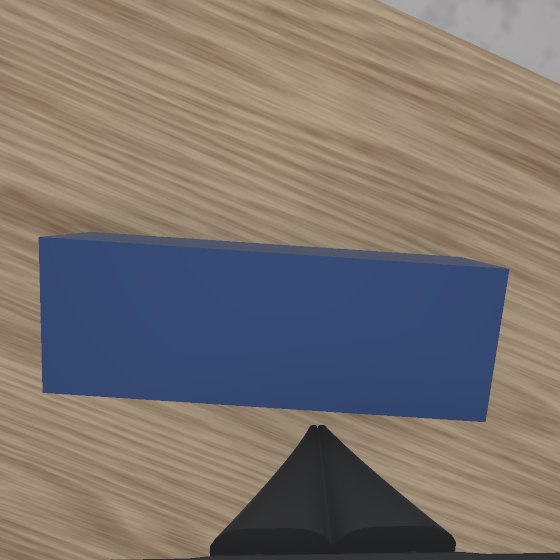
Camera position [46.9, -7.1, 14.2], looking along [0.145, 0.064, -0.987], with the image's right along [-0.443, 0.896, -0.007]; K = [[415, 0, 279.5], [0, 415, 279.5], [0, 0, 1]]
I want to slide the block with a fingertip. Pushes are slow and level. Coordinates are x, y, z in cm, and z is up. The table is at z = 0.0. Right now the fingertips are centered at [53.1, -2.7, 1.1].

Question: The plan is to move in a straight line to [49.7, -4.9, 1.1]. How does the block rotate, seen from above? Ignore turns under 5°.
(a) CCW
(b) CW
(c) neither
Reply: a

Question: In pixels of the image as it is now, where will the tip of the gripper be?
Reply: [302, 321]
